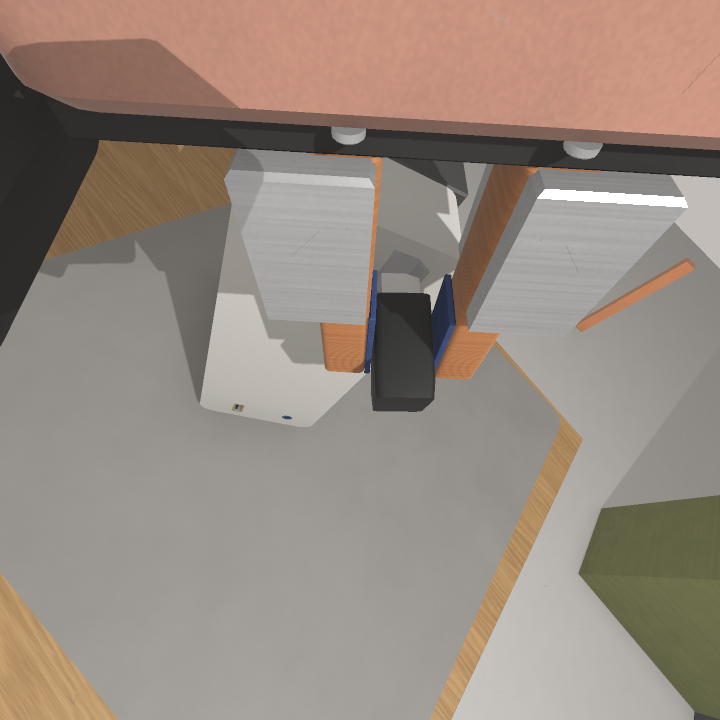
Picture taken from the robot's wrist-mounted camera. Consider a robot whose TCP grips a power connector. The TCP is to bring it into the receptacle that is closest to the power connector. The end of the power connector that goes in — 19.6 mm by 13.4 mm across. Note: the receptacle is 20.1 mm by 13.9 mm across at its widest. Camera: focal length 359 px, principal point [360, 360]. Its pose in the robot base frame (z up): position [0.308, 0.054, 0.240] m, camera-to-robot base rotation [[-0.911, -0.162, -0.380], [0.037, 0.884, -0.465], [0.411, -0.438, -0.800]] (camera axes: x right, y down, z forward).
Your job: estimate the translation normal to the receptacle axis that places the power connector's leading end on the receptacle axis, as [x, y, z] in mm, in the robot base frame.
[0.0, 0.0, 1.3]

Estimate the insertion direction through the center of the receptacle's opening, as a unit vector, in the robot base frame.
[-0.10, -1.00, 0.00]

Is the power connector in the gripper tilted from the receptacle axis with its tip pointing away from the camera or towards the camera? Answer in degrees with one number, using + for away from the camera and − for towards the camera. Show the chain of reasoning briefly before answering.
Tip at [397, 287]
30 mm back along its center line: [400, 366]
If it were straight, that would be at [397, 358]
The difference has a component of 9.3 px away from the camera
At about 1.51 px/mm, that's 9.3 / 1.51 = 6.2 mm
Its back end leans asin(6.2 / 30) = 12° that way, so its tip points towards the camera
Final answer: -12

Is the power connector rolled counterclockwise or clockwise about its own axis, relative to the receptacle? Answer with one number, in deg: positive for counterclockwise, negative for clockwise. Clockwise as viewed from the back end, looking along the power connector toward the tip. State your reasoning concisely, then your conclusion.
Across its tip, its midline runs from [379, 287] to [416, 287]
Matched to the receptacle, that would run from [381, 283] to [413, 291]
So it's rolled about 23° counterclockwise
Final answer: 23

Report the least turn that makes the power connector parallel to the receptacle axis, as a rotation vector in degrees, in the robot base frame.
[10, -1, -7]

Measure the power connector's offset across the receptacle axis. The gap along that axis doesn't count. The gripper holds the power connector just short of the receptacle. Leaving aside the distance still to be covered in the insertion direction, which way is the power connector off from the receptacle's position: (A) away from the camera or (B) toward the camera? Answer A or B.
A

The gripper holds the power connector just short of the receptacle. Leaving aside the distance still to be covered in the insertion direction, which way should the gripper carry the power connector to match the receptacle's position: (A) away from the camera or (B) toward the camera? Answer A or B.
B
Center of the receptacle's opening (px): [399, 278]
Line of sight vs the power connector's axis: 60 degrees
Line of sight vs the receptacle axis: 47 degrees
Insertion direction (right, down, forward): [0.05, -0.86, 0.50]
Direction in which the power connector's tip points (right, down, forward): [0.01, -0.95, 0.31]
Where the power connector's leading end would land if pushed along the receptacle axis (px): [397, 280]
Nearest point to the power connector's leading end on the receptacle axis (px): [399, 285]
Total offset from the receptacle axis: 1.3 mm
